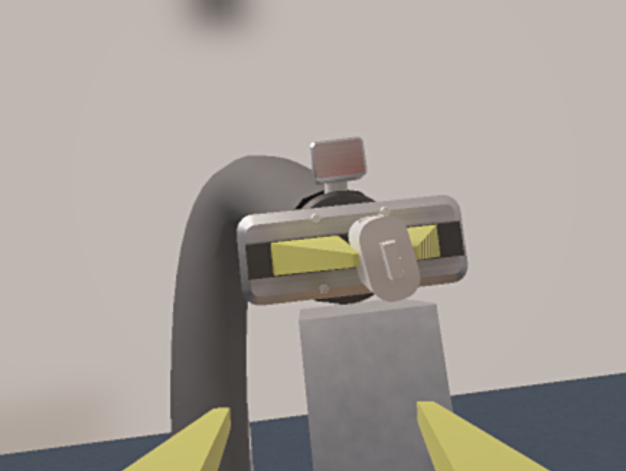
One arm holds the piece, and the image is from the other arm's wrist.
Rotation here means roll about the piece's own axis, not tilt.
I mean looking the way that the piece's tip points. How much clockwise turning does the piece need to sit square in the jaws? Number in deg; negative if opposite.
-9

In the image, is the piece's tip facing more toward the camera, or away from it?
Toward

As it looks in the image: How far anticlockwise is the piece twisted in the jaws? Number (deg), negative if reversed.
+9

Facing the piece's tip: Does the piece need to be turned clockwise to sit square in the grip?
Yes

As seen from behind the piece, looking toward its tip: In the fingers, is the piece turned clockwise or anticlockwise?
Clockwise
